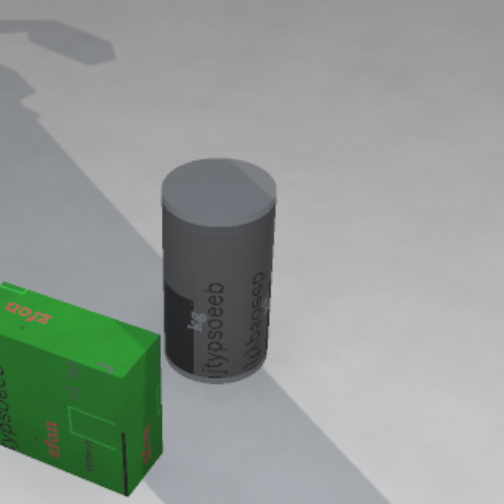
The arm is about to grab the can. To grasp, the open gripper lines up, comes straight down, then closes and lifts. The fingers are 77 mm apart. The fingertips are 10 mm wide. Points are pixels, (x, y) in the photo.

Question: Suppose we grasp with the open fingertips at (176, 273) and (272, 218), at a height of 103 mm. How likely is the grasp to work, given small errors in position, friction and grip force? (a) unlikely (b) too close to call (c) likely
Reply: a
